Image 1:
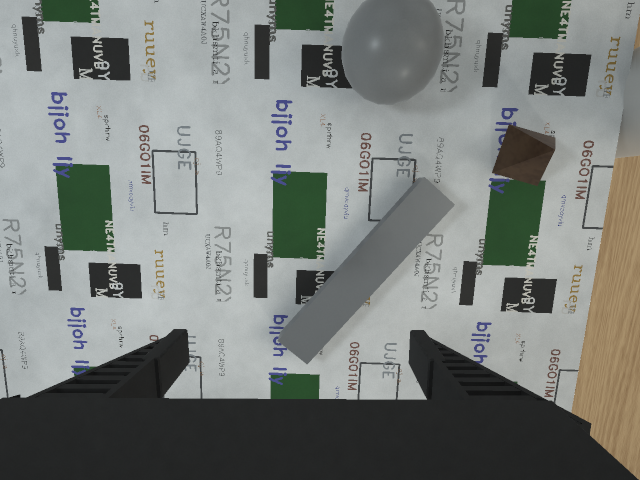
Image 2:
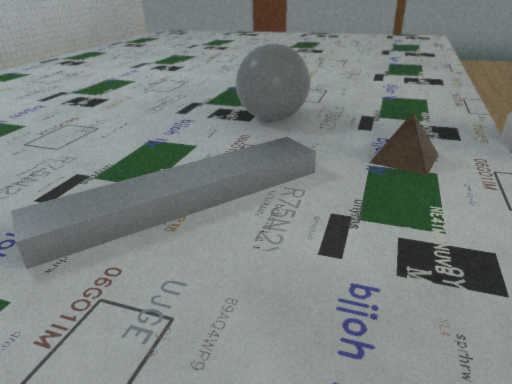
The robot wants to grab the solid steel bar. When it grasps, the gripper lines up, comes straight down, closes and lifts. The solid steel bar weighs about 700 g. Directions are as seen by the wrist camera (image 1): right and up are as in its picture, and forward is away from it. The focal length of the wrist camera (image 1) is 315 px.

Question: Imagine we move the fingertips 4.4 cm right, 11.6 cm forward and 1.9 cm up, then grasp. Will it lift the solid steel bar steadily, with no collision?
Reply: No
